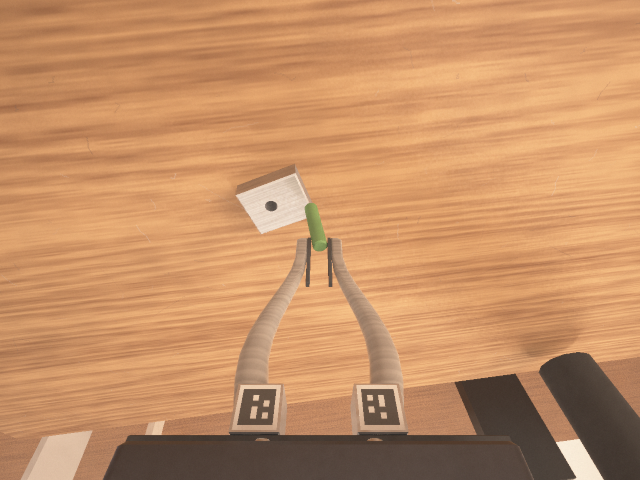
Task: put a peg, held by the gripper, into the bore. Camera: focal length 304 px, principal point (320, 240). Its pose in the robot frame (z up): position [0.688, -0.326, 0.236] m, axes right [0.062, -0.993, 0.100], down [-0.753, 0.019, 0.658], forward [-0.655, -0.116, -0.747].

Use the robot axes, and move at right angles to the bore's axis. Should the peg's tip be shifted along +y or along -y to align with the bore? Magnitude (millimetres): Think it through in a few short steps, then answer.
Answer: Move right ≈ -29.4 mm, along [0.04, -1.00, 0.00]
Move farther from the camera ≈ 5.7 mm, along [-1.00, -0.04, 0.00]
y: -29.4 × -1.0 + 5.7 × -0.04 = 29.2 mm
Answer: 29.2 mm +y
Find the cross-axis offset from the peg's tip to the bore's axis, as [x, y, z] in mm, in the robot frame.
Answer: [-6.9, 29.2, 0.0]
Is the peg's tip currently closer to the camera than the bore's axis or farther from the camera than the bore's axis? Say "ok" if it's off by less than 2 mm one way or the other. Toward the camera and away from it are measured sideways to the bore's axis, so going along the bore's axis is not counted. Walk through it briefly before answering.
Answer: Tip at (310, 207), bore at (271, 206)
Gap along the axis ≈ 11.8 mm
Pushed straight in, it lands at (309, 198)
Its miss has a component of 6.3 px closer to the camera
Scale that way ≈ 1.09 px/mm
Offset = 6.3 / 1.09 = 5.8 mm
Answer: Closer
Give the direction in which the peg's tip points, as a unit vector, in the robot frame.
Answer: [-0.01, 0.06, -1.00]
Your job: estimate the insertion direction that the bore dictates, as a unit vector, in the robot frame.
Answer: [0.00, 0.00, -1.00]
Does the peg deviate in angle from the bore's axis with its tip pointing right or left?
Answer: Left
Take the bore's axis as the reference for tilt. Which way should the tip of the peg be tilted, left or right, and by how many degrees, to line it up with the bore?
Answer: Right, 4 degrees
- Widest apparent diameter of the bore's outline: 13 px
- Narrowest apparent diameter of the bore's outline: 10 px
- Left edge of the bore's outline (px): (264, 206)
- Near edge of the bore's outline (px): (270, 200)
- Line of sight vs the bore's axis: 35 degrees
